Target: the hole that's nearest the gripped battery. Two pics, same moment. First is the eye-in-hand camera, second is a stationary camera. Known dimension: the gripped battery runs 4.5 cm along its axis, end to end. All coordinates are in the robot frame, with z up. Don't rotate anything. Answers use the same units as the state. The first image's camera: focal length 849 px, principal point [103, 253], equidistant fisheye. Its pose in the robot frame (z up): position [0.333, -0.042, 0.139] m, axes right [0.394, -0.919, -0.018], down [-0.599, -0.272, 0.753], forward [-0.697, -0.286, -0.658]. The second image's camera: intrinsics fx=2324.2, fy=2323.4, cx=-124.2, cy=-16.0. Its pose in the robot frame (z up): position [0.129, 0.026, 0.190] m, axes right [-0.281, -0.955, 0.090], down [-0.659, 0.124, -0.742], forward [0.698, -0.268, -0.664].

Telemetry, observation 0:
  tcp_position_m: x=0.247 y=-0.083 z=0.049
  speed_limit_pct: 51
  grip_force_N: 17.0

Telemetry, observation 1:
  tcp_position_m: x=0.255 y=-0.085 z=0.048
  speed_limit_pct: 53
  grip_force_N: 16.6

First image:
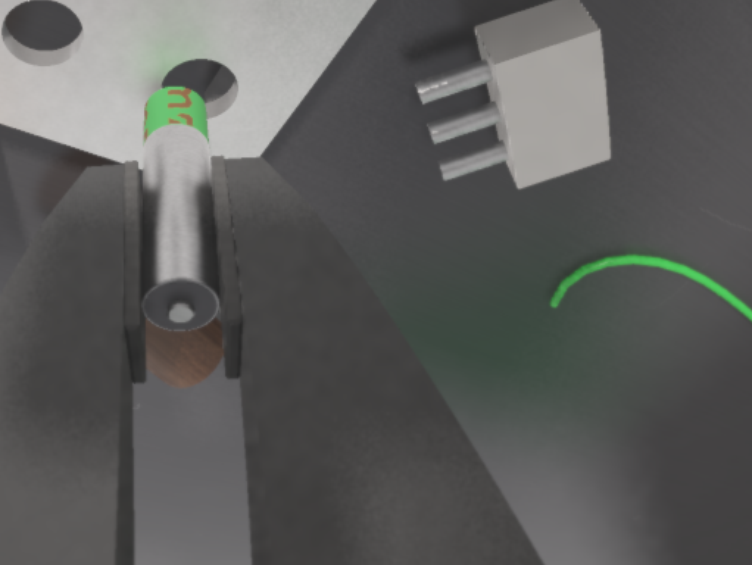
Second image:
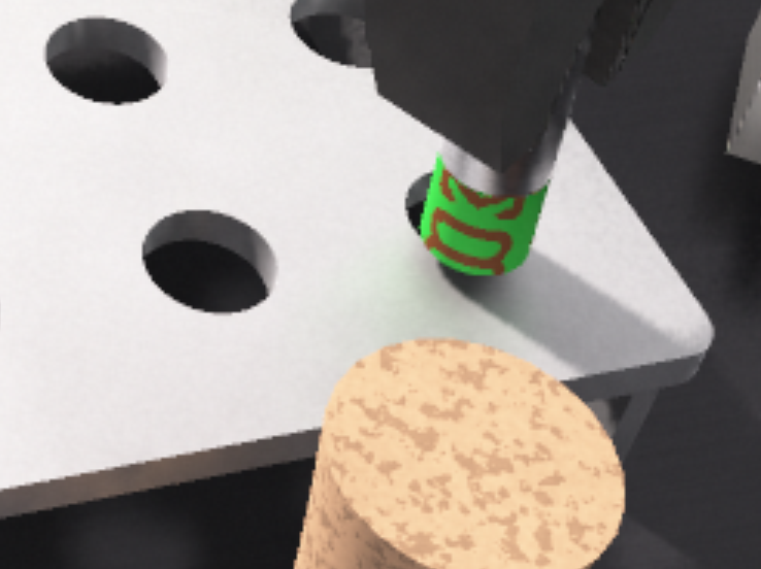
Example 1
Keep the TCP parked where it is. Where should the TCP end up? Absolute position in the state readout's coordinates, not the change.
x=0.255 y=-0.085 z=0.048

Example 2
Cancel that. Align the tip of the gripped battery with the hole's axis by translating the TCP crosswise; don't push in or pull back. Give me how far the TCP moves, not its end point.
x=0.004 y=-0.003 z=0.000

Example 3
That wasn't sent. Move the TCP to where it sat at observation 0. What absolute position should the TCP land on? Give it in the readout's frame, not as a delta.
x=0.247 y=-0.083 z=0.049
